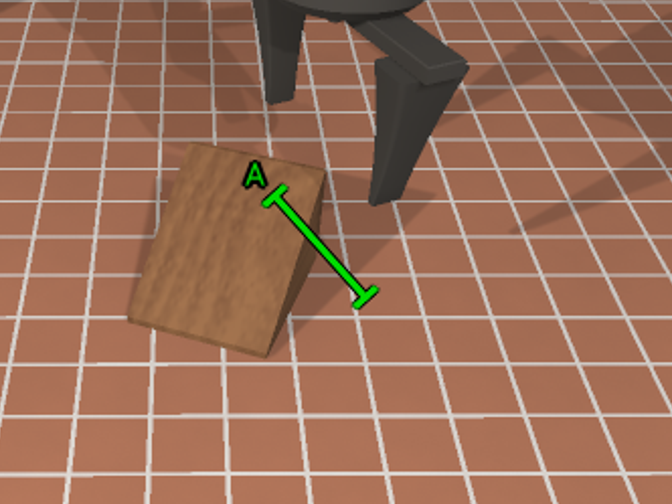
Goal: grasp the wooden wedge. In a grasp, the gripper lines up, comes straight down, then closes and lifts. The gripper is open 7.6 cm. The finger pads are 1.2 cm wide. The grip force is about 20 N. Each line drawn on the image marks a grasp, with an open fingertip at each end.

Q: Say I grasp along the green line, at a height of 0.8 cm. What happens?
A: It slips out as the fingers close.
